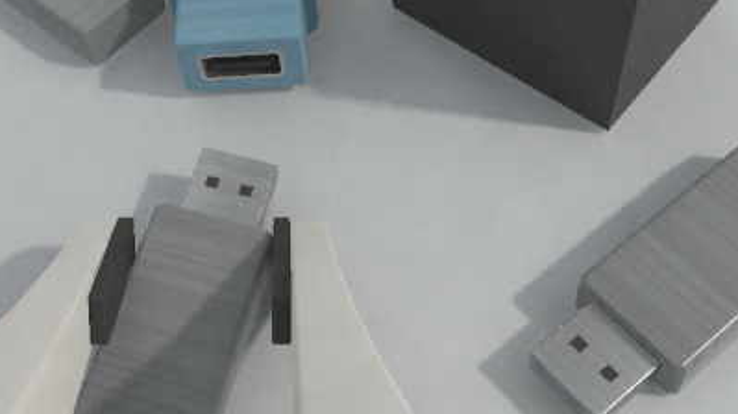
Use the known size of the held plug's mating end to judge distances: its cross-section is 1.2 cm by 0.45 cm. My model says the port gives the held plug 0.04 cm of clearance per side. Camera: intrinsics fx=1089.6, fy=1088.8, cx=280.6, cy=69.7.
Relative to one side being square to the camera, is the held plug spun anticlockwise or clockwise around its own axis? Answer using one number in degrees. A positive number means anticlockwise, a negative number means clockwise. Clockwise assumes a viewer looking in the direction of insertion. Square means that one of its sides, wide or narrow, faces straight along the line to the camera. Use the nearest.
12
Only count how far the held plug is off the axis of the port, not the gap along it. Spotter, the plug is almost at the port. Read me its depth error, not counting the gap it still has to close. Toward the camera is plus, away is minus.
-1.5 mm
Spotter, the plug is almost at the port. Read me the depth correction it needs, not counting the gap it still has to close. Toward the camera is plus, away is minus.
+1.5 mm
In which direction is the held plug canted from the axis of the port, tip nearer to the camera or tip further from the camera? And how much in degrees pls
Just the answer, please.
nearer, 3 degrees
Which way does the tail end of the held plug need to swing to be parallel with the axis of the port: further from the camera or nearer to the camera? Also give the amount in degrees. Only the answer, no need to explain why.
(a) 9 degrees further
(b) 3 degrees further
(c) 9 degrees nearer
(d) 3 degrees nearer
d
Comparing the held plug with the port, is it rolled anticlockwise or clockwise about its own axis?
clockwise
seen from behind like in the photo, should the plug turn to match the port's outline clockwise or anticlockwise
anticlockwise
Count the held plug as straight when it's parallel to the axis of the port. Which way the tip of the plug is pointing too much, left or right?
It points too much to the right.
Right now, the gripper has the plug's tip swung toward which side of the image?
Right
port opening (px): (241, 65)
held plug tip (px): (241, 162)
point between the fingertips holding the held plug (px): (204, 237)
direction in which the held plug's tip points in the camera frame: [0.28, -0.78, 0.56]
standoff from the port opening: 17.9 mm
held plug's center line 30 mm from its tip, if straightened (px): (235, 346)
